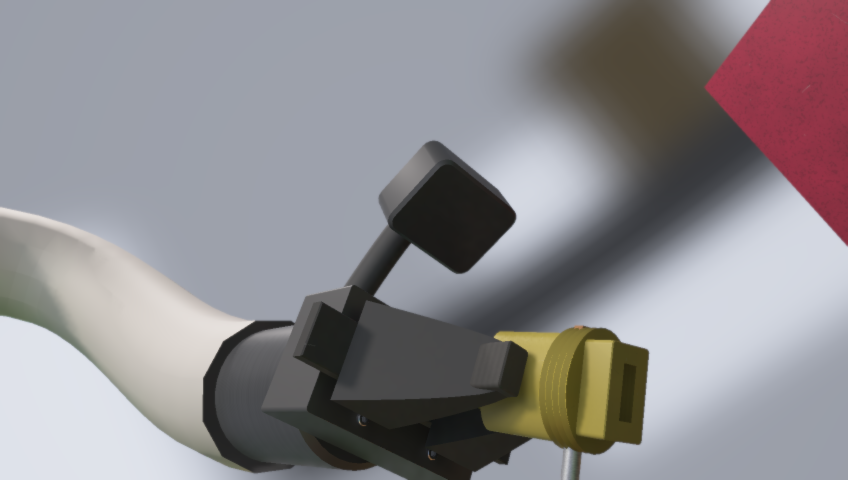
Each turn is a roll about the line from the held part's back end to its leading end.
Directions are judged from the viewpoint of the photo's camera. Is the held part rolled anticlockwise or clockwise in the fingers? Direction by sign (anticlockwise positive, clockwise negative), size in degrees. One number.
15
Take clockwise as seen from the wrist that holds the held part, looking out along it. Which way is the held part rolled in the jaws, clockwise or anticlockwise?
clockwise
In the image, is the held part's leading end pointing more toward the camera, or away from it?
toward
